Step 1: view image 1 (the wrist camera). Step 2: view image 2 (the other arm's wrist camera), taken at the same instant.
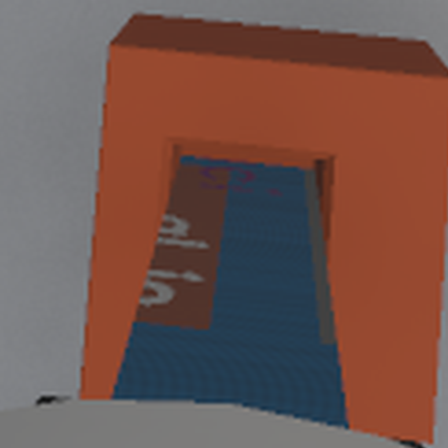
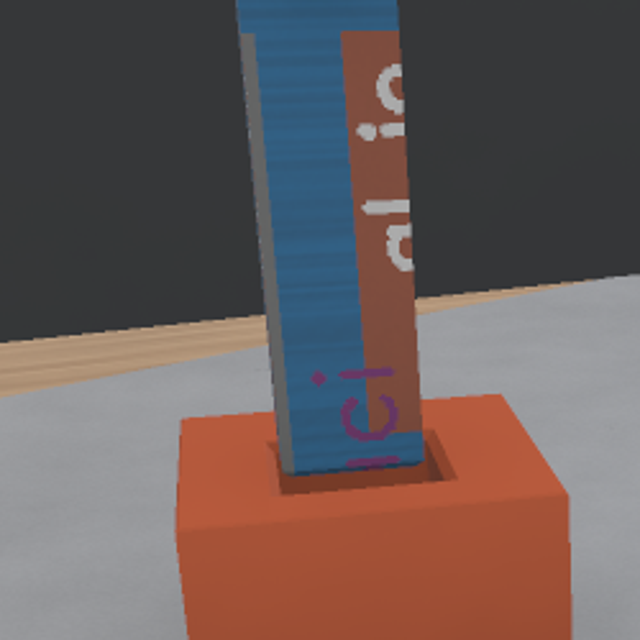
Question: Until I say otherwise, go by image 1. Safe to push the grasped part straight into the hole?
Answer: Yes. It's lined up and straight, so slide it straight in.
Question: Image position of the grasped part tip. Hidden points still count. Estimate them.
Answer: [242, 227]
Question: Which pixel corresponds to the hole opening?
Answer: [242, 233]
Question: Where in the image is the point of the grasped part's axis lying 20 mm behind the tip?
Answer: [238, 288]
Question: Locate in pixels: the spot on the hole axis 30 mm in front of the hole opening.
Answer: [234, 331]
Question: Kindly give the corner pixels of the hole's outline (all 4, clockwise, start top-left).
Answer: [171, 146], [325, 162], [313, 322], [159, 304]
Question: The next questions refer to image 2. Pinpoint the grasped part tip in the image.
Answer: [348, 453]
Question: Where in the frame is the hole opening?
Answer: [357, 460]
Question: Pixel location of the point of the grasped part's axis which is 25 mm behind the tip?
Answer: [333, 260]
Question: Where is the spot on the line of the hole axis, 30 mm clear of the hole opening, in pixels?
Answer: [339, 228]
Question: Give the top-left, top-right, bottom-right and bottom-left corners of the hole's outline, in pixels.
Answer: [274, 444], [425, 431], [447, 477], [280, 492]
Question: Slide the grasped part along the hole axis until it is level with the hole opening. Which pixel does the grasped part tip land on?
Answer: [349, 460]
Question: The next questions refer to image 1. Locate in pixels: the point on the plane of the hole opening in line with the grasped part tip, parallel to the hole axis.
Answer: [243, 225]
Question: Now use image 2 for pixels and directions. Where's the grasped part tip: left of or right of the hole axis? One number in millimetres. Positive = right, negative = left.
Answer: -1.0
